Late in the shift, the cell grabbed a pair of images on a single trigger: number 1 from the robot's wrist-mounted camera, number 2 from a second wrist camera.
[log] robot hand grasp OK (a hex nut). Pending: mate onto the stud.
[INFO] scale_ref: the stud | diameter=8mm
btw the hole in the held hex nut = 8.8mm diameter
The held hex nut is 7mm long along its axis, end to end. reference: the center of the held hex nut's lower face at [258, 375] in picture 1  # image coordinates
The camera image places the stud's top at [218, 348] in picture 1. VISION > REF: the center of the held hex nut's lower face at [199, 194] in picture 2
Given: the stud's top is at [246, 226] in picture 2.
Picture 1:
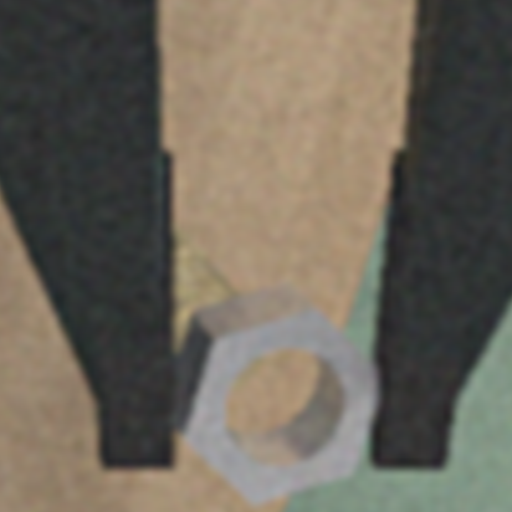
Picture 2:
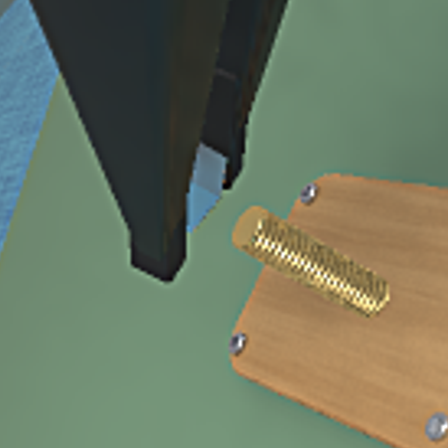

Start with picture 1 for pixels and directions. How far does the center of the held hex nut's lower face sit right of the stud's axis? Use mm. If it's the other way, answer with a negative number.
0.0
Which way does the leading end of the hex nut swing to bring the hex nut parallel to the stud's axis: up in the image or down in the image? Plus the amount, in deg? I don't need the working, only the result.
0°
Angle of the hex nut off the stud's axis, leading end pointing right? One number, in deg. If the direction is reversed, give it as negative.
0
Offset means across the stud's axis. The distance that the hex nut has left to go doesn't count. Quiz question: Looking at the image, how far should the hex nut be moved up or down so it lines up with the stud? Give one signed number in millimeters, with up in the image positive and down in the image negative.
-1.7 mm
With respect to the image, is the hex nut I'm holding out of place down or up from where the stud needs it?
up
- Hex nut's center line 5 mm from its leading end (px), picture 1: [277, 399]
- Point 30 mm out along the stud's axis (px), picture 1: [336, 499]
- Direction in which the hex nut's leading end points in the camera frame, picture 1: [-0.26, -0.36, 0.90]
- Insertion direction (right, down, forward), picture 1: [-0.25, -0.37, 0.90]
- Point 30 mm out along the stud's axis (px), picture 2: [93, 139]
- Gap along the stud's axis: 10.9 mm
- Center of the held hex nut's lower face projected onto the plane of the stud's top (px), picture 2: [252, 224]
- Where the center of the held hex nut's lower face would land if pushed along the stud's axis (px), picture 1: [219, 326]
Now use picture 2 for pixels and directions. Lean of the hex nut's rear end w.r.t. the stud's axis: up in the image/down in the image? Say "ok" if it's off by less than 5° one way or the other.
ok
